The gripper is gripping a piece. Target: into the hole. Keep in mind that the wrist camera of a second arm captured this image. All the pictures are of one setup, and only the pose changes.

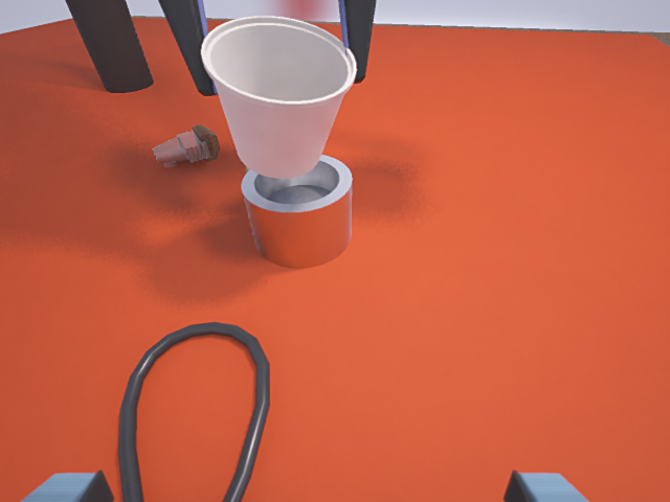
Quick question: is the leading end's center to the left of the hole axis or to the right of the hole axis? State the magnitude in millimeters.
6.3 mm left
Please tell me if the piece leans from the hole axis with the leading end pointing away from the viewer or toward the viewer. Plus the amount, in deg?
16.5 degrees away
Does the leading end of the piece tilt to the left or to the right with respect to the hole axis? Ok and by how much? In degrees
7.9 degrees left
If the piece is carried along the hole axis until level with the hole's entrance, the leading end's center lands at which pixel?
(284, 180)

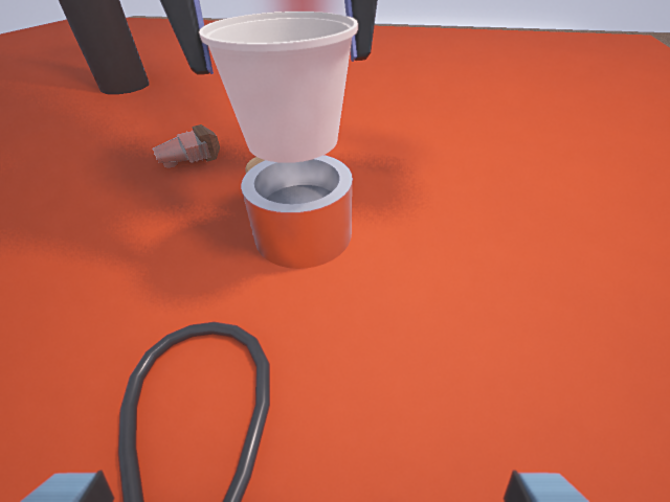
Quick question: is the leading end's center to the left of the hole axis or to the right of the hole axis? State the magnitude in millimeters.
0.2 mm right
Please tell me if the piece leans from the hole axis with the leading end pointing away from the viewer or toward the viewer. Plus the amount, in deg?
0.0 degrees
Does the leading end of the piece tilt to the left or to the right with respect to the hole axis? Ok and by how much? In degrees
0.0 degrees
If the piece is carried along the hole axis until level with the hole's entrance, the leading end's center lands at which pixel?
(298, 186)

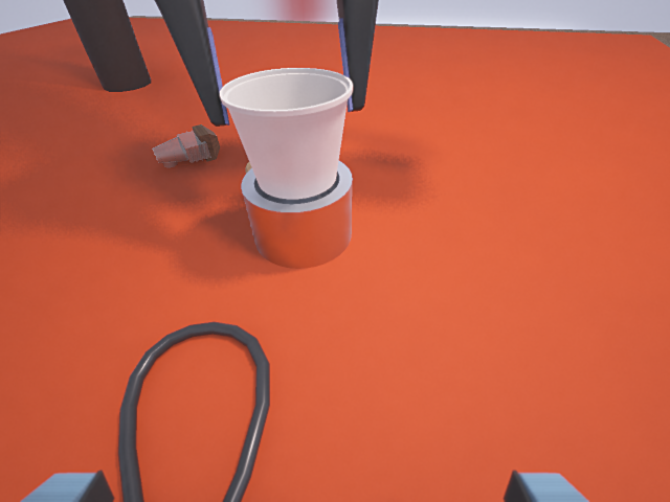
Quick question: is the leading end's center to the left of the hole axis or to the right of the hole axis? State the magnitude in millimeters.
0.2 mm right
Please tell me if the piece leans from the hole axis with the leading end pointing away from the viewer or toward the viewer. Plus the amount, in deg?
0.7 degrees toward
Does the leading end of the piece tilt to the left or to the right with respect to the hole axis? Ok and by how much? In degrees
0.0 degrees
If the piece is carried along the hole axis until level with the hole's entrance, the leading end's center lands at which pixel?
(297, 178)

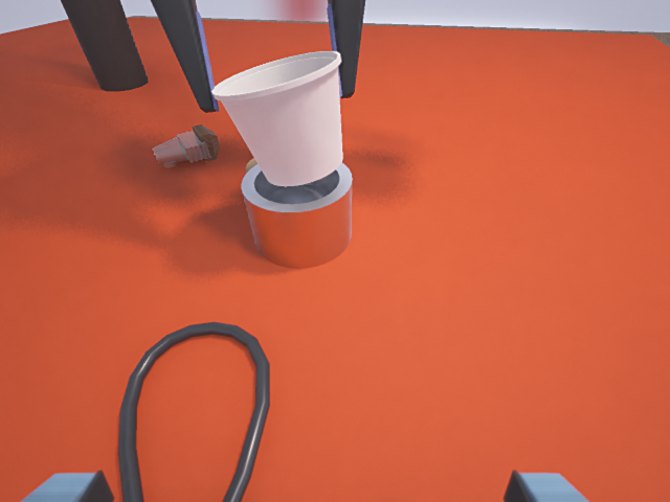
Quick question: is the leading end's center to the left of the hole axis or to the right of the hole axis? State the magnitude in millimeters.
4.2 mm right
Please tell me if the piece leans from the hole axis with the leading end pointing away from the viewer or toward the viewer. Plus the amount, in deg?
5.2 degrees toward
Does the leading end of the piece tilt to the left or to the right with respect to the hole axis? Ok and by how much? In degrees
10.6 degrees right
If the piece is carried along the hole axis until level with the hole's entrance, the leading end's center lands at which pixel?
(305, 177)

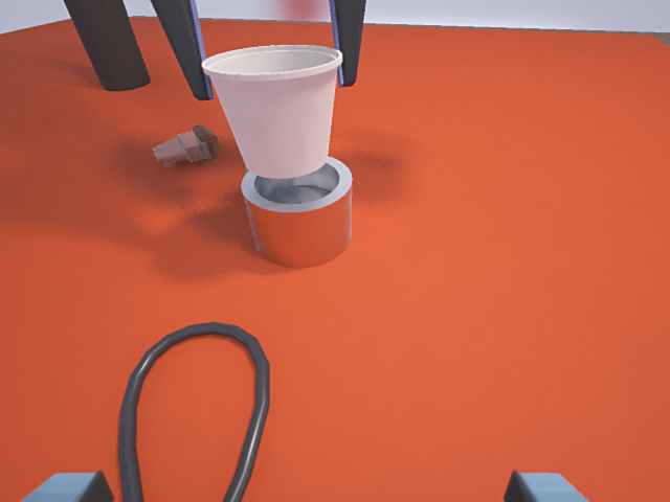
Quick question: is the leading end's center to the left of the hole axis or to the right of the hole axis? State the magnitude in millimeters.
3.8 mm left
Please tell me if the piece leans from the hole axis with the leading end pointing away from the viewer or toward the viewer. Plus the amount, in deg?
3.3 degrees toward
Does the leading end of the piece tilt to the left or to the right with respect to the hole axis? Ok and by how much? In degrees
0.0 degrees
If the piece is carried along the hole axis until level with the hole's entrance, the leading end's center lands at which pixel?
(289, 180)

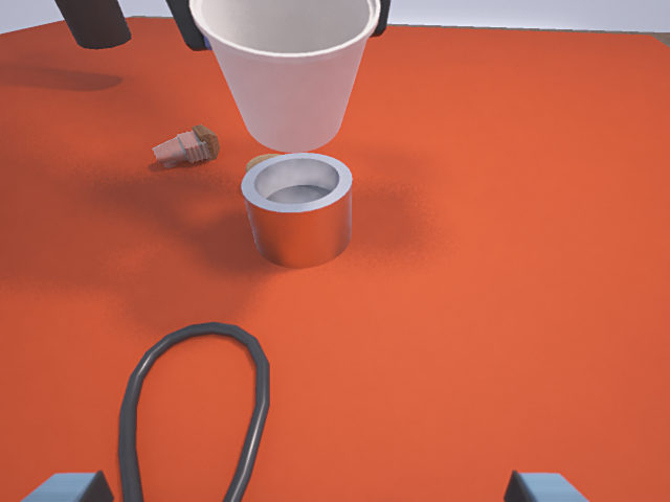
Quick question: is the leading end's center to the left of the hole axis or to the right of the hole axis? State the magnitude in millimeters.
1.6 mm right
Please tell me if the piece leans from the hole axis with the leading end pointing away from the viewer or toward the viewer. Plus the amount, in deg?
20.1 degrees away
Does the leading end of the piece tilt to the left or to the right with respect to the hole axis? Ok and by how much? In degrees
2.3 degrees left
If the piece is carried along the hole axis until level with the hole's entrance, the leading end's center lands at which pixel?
(301, 191)

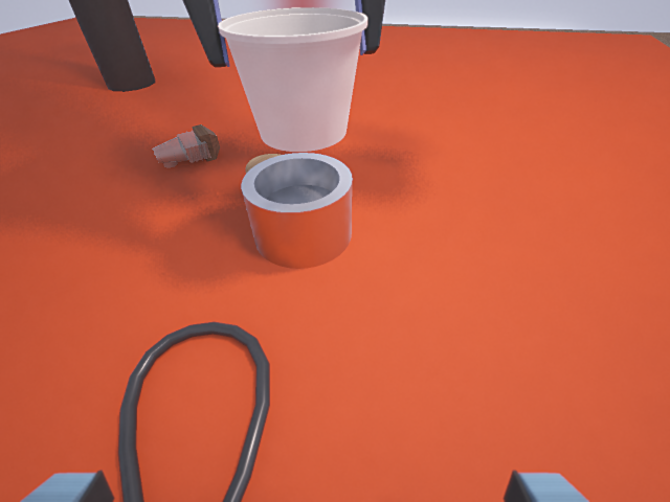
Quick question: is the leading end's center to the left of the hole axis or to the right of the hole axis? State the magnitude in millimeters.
5.5 mm right
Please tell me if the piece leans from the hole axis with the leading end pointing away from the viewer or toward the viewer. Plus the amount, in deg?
0.0 degrees
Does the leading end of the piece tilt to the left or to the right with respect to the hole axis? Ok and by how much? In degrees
0.0 degrees
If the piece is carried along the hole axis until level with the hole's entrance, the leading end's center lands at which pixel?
(307, 176)

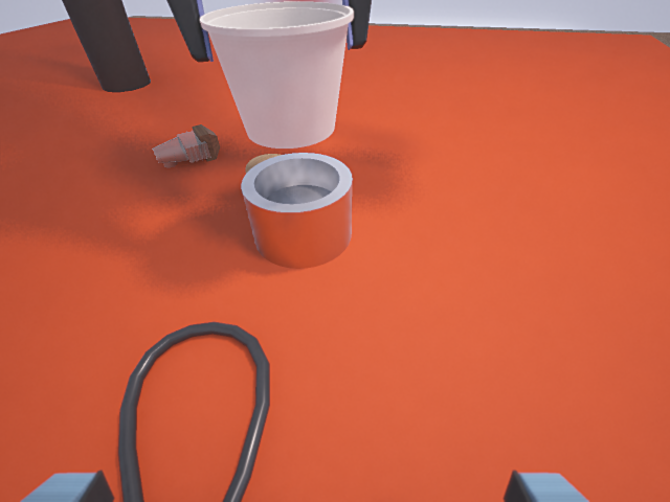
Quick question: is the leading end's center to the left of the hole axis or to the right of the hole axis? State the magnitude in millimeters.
0.0 mm
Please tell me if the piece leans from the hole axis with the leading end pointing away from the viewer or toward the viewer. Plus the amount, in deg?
0.0 degrees
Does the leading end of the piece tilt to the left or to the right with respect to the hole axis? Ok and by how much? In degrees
0.0 degrees
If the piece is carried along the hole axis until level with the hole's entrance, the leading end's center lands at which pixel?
(297, 179)
